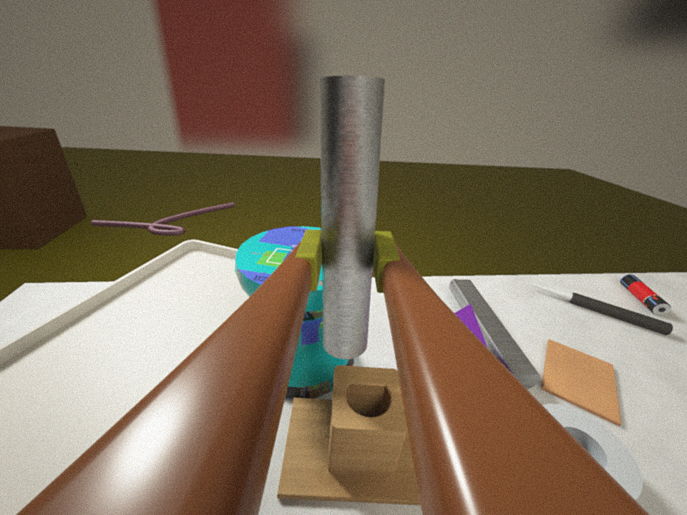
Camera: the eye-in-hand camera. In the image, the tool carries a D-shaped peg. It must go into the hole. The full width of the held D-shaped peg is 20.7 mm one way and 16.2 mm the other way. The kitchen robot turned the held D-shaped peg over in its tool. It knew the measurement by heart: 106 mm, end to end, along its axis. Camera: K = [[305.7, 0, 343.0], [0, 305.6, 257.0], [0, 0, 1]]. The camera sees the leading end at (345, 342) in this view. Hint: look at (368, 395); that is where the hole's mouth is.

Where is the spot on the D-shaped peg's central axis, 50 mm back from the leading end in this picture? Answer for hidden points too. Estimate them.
(347, 243)

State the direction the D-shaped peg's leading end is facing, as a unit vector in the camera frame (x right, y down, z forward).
[-0.02, 0.90, 0.43]

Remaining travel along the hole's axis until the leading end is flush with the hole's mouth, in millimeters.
20.5 mm

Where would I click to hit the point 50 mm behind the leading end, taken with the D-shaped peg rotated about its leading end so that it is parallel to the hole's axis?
(355, 248)

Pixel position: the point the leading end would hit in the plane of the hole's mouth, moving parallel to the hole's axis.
(342, 372)

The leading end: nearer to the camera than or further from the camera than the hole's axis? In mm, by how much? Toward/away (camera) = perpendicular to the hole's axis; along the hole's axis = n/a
Further, 10.0 mm

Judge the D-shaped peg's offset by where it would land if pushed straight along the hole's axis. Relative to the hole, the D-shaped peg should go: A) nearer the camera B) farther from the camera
A

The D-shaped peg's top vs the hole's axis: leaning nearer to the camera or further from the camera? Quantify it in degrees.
Further, 4°

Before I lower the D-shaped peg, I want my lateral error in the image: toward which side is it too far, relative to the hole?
The left.

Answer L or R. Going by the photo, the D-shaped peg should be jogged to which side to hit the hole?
R

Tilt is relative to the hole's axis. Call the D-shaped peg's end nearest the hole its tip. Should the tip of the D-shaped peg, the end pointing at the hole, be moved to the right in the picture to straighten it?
No

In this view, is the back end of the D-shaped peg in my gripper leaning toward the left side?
Yes

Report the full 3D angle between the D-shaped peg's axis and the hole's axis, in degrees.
6°
